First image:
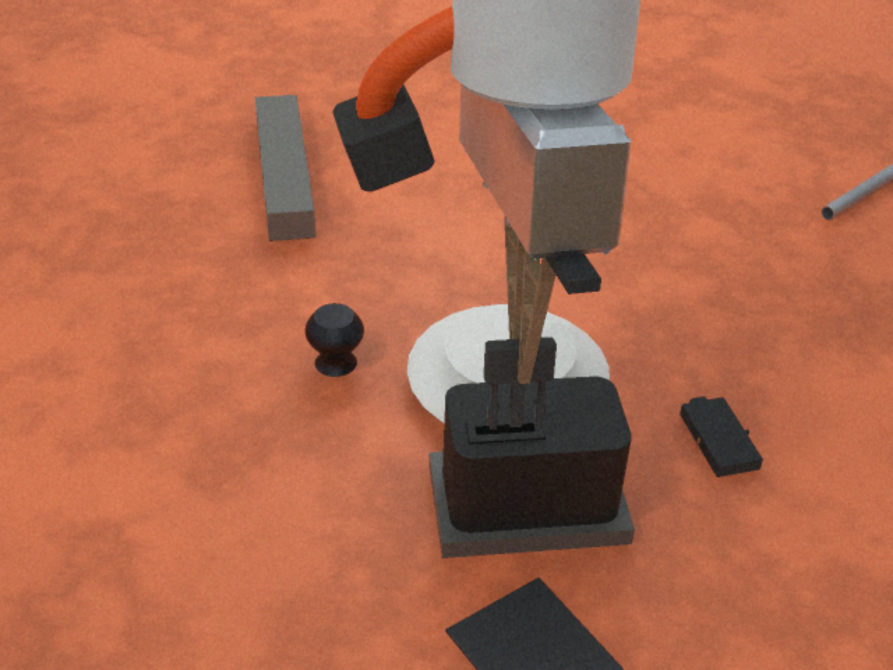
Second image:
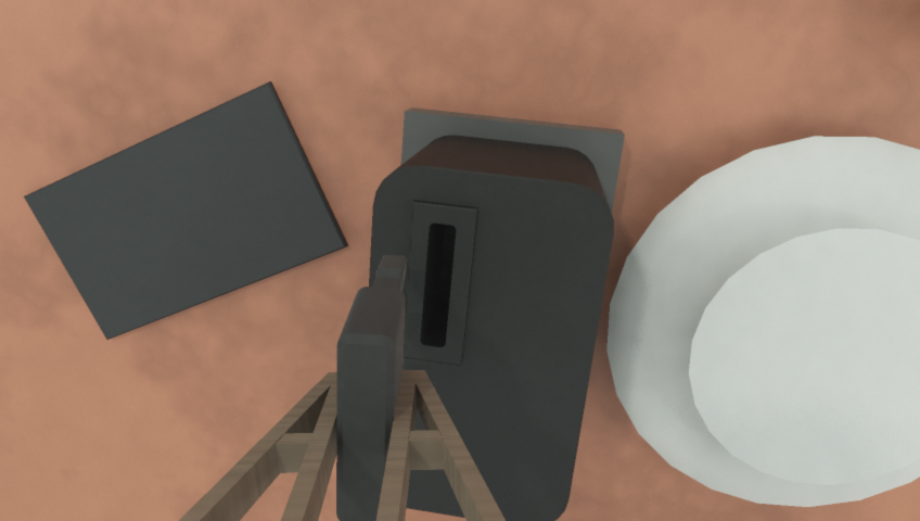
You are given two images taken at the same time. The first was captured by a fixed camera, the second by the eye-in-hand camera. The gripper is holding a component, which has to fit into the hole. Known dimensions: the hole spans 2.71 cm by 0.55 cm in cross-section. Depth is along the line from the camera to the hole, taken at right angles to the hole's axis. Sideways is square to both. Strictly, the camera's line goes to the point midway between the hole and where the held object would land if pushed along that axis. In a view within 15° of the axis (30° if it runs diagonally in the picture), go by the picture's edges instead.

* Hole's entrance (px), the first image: [505, 429]
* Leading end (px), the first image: [515, 424]
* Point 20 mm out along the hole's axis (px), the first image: [507, 396]
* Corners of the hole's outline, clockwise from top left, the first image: [474, 426], [533, 422], [535, 431], [476, 435]
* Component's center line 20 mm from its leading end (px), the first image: [517, 387]
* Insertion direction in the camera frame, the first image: [-0.03, 0.76, 0.65]
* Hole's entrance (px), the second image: [437, 287]
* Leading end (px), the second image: [393, 312]
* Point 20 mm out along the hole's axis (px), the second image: [419, 324]
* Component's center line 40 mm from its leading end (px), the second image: [367, 425]
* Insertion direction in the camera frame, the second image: [0.13, -0.30, 0.95]
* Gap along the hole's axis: 9 mm
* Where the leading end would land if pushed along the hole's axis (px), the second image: [403, 295]
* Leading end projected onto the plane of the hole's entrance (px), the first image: [514, 439]
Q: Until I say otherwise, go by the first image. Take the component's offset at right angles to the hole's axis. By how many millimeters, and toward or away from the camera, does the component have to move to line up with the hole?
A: 6 mm away from the camera.
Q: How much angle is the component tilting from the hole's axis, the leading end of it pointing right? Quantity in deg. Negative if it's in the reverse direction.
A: 1
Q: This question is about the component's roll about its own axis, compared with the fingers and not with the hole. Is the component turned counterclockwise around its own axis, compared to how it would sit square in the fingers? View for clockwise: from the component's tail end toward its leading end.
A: No
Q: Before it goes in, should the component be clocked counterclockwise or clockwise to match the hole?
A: clockwise
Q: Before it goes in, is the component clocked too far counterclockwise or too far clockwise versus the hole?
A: counterclockwise
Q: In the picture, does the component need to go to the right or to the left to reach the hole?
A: It needs to go to the left.
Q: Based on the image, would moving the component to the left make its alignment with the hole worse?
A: No
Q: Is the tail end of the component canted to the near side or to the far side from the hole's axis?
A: Far side
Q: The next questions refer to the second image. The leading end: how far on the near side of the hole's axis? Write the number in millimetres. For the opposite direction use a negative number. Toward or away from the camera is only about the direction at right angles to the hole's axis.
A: -5
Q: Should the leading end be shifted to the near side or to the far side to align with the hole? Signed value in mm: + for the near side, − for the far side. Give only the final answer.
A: 5
